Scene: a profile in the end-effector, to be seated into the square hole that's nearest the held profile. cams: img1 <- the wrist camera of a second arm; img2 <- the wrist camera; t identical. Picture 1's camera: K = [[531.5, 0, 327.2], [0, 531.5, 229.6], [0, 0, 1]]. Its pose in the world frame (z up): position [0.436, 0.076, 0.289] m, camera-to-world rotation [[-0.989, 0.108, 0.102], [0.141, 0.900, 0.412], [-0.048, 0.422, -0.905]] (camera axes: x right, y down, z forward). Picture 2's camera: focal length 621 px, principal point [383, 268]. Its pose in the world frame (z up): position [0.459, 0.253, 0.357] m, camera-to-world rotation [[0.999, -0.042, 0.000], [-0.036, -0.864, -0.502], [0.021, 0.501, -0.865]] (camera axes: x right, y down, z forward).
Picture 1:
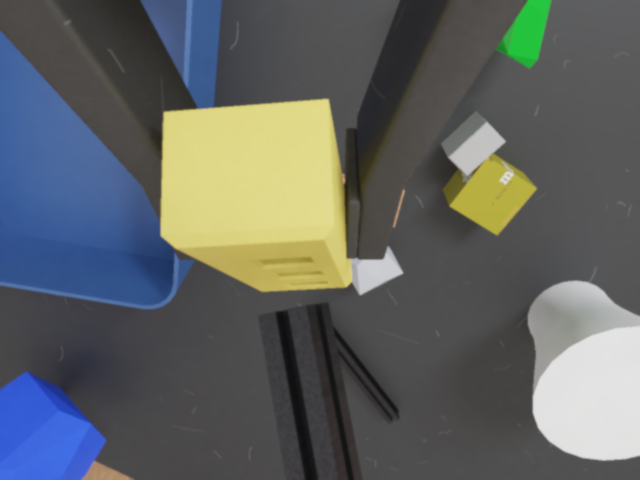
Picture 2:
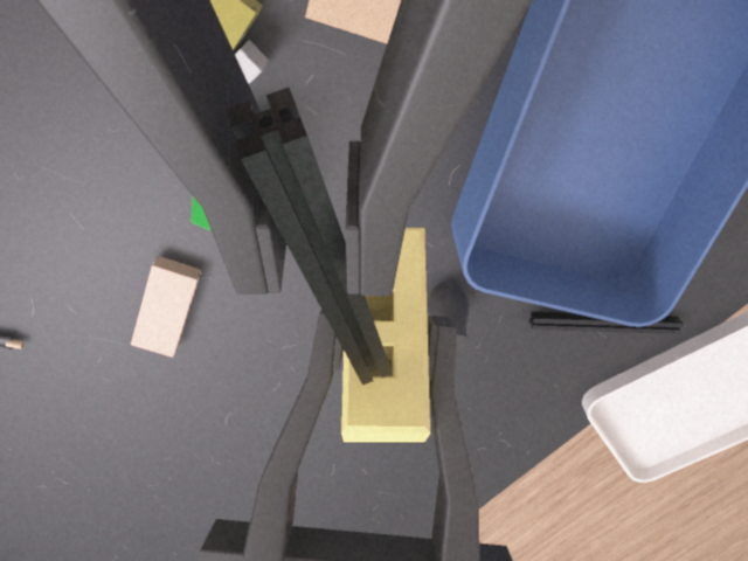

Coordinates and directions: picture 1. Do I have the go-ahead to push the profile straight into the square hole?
No. Swing the profile's back end 9° left and 3° towards the camera, pivoting on its tip. Turn it 20° clockwise, as seen from its back end. Move the profile 1.4 mm left and 4.1 mm away from the camera. Then guide it straight in.

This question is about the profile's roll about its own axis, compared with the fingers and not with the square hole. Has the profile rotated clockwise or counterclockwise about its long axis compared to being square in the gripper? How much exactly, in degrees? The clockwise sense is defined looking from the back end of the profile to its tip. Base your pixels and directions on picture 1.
Counterclockwise, 19°
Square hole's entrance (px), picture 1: [285, 263]
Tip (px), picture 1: [294, 308]
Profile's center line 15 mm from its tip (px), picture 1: [308, 389]
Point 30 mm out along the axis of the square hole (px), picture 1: [289, 421]
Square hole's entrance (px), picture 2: [378, 360]
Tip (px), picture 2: [372, 365]
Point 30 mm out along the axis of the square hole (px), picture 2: [380, 334]
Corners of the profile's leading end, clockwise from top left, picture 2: [352, 356], [382, 345], [393, 373], [362, 385]
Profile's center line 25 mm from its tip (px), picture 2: [360, 337]
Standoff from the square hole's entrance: 9.3 mm
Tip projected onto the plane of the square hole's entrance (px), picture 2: [372, 372]
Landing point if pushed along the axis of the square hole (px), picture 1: [292, 259]

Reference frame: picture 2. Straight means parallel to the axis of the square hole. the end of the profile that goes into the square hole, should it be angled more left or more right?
left

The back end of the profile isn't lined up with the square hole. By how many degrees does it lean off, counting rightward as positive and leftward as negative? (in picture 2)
-8°
